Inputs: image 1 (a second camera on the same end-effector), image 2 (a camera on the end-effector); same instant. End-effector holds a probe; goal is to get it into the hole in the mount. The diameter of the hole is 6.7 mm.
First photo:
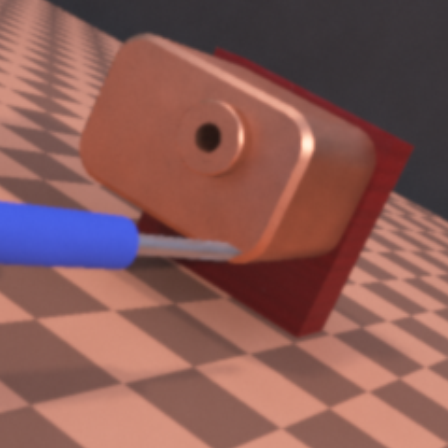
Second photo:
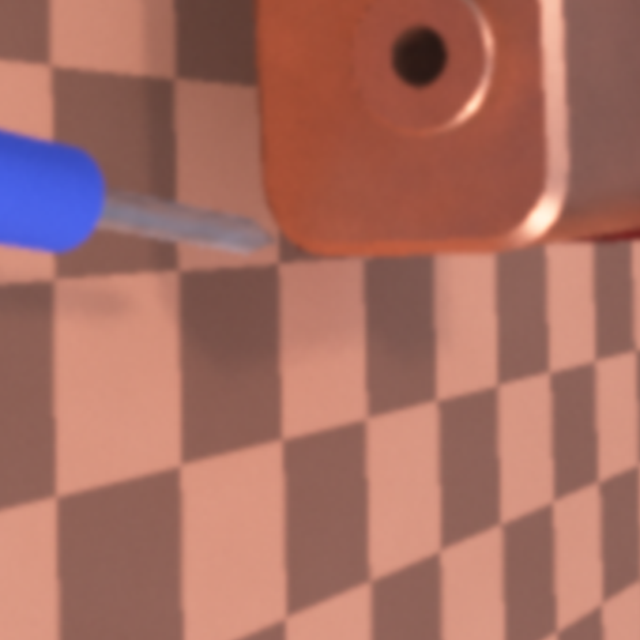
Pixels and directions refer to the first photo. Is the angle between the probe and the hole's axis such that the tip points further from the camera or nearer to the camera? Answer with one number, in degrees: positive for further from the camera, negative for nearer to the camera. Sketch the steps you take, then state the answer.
If it were straight, the probe would be seen about 28° from end-on
It's seen about 37° from end-on
Its back end leans 37 - 28 = 9° further from the camera, so its tip points nearer to the camera
Answer: -9
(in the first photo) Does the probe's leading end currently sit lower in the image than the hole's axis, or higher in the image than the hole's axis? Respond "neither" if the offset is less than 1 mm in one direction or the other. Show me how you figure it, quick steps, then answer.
Tip at [241, 253], hole at [208, 137]
Gap along the axis ≈ 0.2 mm
Pushed straight in, it lands at [241, 253]
Its miss has a component of 112.6 px toward the bottom of the picture
Scale that way ≈ 4.59 px/mm
Offset = 112.6 / 4.59 = 24.5 mm
Answer: lower
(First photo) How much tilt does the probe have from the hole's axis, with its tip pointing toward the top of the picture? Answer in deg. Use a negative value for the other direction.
-4
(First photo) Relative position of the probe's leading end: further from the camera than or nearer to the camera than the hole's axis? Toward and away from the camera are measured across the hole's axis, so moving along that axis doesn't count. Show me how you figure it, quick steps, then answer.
The first photo: tip at [241, 253], hole at [208, 137]
The second photo: tip at [274, 241], hole at [418, 56]
Let g be the gap along the axis, d the offset away from the first photo's camera, and s the offset downward in the first photo
s ≈ 24.5 mm
In the first photo it looks -11.2 mm out along the axis: 0.51 g + 0.85 d - 0.11 s = -11.2
In the second photo it looks 21.4 mm across the axis (down is positive): -0.86 d + 0.51 s = 21.4
Solving: g = 0.6 mm, d = -10.4 mm
Answer: nearer
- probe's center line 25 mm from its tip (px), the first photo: [162, 246]
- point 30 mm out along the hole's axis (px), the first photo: [126, 122]
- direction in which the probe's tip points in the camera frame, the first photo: [0.48, 0.08, 0.87]
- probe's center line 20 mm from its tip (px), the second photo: [167, 220]
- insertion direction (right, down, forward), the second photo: [0.35, 0.00, 0.94]
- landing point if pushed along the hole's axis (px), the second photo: [275, 241]
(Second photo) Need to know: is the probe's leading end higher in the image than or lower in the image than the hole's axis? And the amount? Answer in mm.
19.4 mm lower
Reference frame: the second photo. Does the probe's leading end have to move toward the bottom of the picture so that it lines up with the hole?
no
